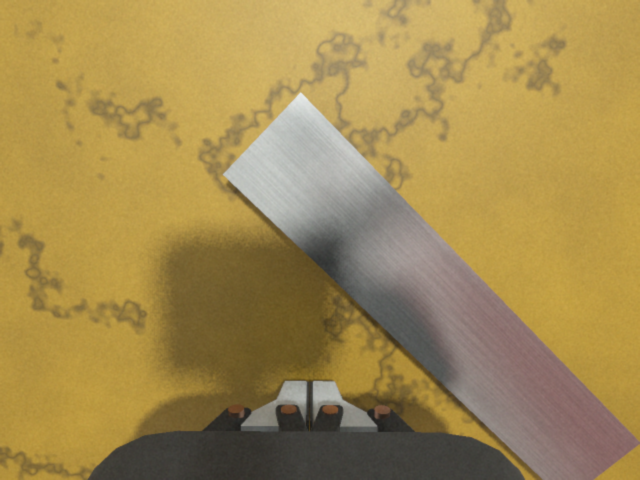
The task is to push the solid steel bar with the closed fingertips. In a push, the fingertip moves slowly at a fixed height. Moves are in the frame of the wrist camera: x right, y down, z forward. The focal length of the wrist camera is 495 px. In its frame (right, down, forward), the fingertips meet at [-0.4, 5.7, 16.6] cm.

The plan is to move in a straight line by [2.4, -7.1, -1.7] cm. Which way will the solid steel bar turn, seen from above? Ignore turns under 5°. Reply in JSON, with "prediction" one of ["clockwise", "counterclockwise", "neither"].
{"prediction": "clockwise"}

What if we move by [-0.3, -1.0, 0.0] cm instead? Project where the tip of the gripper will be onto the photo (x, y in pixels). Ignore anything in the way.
[299, 380]
